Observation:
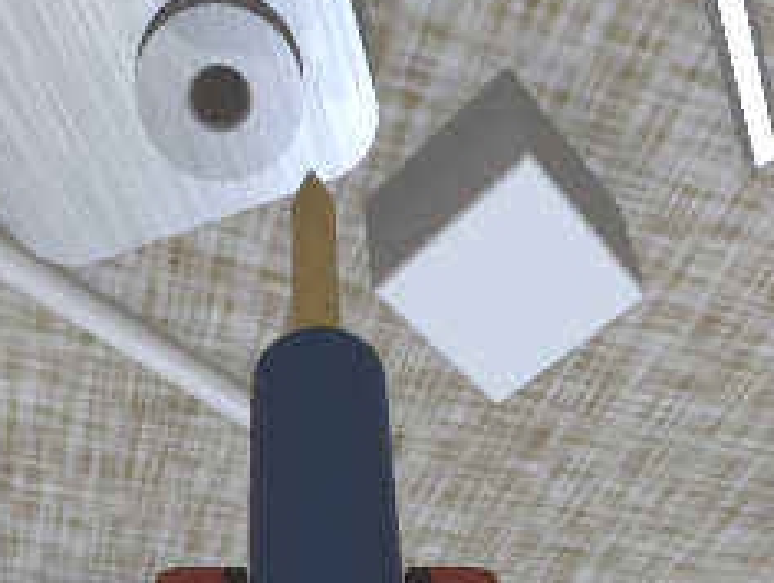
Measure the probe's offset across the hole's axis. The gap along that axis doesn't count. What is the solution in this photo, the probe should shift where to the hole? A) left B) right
A
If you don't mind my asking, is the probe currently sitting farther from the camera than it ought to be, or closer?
farther
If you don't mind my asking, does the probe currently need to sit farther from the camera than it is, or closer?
closer
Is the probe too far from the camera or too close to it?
Too far from the camera, by 4.7 mm.
